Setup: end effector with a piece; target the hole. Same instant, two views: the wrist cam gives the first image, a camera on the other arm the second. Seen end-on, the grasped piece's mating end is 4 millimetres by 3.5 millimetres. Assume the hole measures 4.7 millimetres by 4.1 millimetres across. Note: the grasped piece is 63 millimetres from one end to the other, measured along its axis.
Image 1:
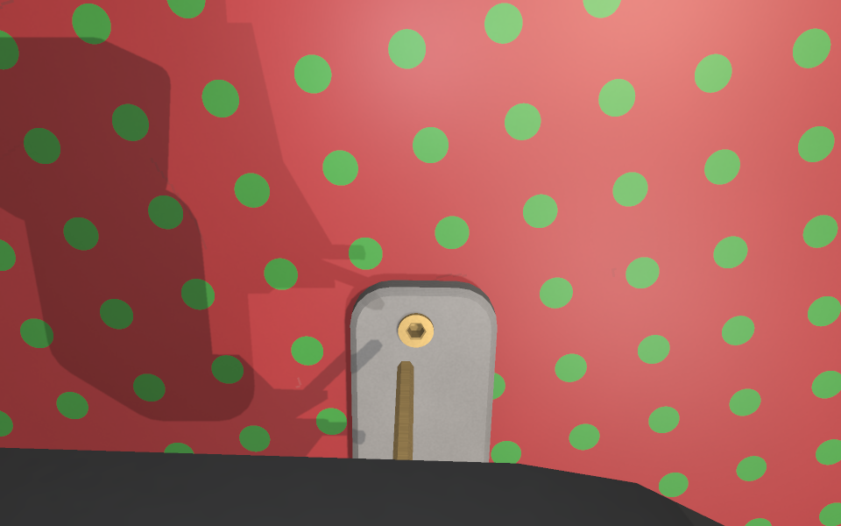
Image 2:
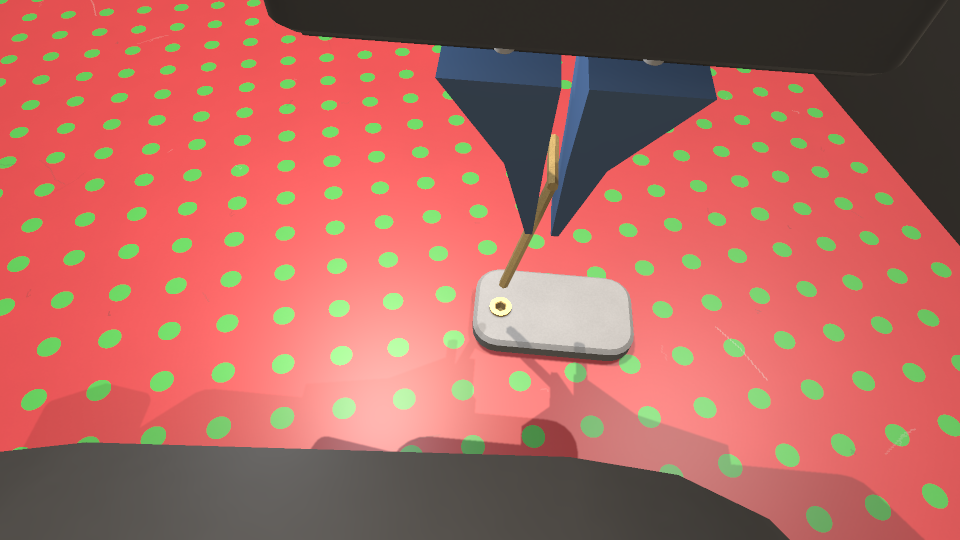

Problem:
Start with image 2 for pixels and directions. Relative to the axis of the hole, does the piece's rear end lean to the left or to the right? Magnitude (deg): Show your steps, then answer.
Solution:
Tip at (503,284)
50 mm back along its center line: (542,204)
If it were straight, that would be at (512,199)
The difference has a component of 30.0 px to the right
At about 2.97 px/mm, that's 30.0 / 2.97 = 10.1 mm
Its rear end leans asin(10.1 / 50) = 12° that way, so its tip points to the left
=> 12° right

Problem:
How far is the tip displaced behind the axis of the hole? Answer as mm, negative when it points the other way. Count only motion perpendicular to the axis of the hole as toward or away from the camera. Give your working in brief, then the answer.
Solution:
Image 2: tip at (503,284), hole at (500,306)
Image 1: tip at (405,366), hole at (415,331)
Let g be the gap along the axis, d the offset away from image 2's camera, and s the offset to the right in image 2
s ≈ 0.1 mm
In image 2 it looks 8.7 mm out along the axis: 0.55 g + 0.84 d = 8.7
In image 1 it looks -2.4 mm across the axis (right is positive): 1.0 d - 0.05 s = -2.4
Solving: g = 19.5 mm, d = -2.4 mm
=> -2.4

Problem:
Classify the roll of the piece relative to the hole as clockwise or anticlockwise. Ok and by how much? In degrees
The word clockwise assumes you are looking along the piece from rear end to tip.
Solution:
0°
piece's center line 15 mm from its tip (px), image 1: (404,410)
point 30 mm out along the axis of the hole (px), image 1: (415,388)
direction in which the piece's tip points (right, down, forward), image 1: [0.00, -0.51, 0.86]
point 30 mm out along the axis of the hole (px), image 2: (505,264)
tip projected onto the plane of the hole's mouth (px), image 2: (500,310)
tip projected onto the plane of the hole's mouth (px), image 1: (406,331)

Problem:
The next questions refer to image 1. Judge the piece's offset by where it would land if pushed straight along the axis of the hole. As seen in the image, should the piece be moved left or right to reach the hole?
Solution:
Right

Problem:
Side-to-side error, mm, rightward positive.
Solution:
-2.4 mm
